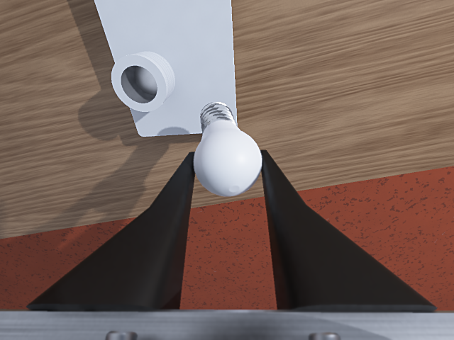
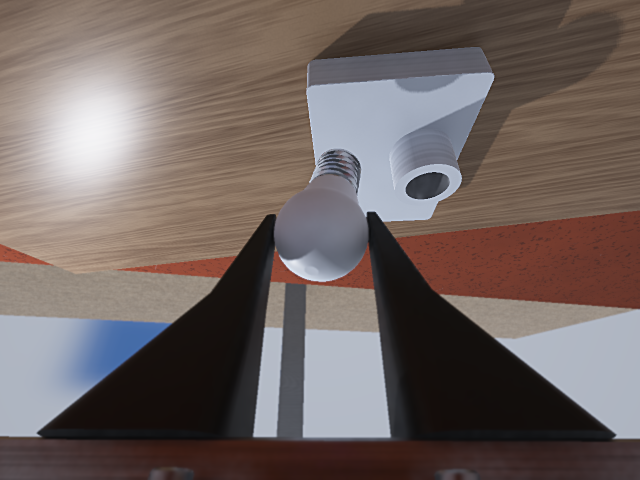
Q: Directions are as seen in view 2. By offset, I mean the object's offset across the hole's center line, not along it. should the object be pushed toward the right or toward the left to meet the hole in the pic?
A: toward the right
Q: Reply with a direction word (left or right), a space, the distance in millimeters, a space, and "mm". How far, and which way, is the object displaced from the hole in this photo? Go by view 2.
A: left 32 mm
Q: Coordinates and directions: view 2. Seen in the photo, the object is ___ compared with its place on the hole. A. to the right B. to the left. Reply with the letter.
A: B
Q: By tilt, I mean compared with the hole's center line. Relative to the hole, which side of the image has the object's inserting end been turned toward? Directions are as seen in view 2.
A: Right
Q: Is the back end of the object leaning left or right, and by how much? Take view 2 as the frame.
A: Left, 7°
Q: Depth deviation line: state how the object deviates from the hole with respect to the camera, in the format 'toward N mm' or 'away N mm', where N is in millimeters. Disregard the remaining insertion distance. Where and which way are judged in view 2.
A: toward 24 mm
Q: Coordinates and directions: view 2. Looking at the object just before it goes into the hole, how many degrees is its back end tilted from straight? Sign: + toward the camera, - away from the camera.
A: +16°
